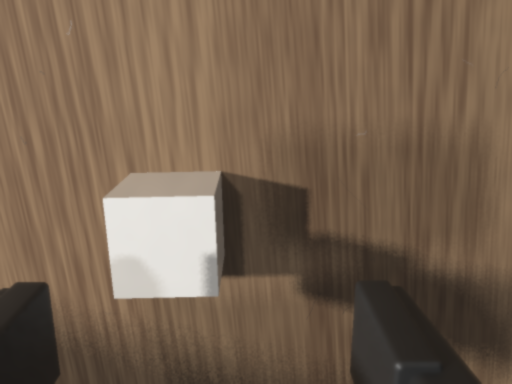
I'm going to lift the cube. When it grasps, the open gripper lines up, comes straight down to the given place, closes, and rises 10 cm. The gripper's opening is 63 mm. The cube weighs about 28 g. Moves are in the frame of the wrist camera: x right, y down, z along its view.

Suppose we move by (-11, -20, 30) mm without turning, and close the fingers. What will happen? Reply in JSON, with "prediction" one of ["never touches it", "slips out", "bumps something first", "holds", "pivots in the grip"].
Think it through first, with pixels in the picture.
Open fingertips: (63, 223) and (290, 223)
Their height above the table: 36 mm
Way in: clear.
Between the pads: nothing. They close 5 mm short of it.
Answer: {"prediction": "never touches it"}
